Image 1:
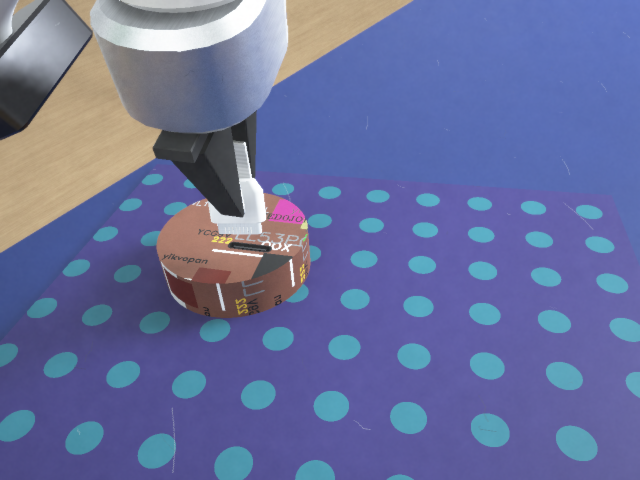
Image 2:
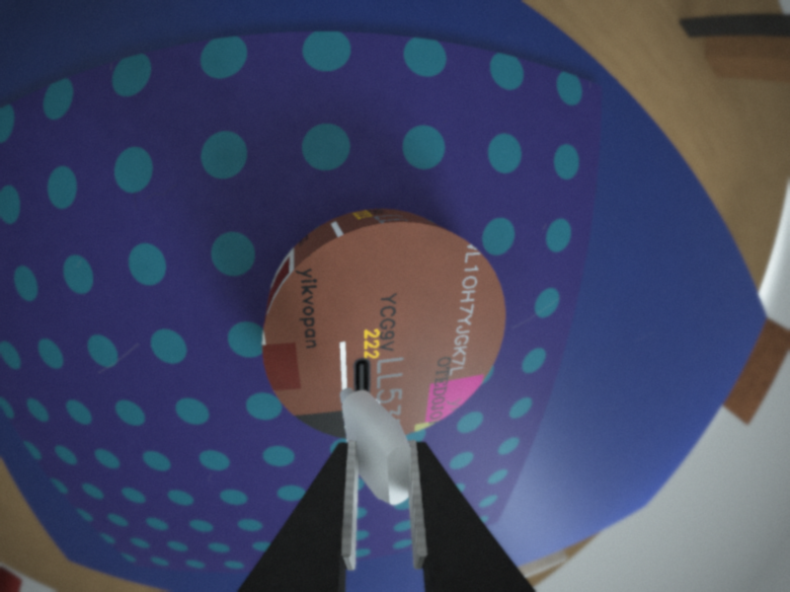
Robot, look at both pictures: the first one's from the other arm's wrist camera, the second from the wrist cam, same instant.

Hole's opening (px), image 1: [249, 247]
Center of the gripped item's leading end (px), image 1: [240, 233]
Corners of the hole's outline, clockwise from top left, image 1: [230, 242], [271, 246], [268, 252], [227, 247]
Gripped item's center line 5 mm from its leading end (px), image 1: [239, 223]
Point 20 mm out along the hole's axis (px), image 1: [244, 217]
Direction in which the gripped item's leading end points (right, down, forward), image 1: [0.08, 0.92, 0.37]
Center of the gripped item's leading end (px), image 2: [349, 418]
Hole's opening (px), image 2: [362, 387]
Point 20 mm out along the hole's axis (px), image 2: [375, 427]
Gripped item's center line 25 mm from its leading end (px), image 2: [392, 469]
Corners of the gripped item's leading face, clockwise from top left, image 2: [339, 390], [351, 385], [358, 443], [347, 447]
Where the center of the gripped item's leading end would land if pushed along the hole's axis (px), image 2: [342, 389]
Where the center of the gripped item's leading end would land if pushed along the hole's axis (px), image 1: [244, 255]

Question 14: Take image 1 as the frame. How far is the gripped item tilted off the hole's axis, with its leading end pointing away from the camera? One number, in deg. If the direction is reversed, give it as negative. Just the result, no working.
-17

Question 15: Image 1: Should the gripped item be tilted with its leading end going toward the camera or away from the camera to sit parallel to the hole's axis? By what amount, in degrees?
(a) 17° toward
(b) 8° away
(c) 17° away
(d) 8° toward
c

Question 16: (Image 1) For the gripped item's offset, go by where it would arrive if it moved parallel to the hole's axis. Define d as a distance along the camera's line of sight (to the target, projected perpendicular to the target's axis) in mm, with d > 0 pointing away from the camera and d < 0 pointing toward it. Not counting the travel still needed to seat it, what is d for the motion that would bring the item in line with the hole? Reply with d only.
6.1

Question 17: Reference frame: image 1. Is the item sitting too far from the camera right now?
No

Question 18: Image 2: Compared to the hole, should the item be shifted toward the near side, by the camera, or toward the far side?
Toward the far side, 1.8 mm.

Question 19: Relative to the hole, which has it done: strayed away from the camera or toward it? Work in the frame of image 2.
toward
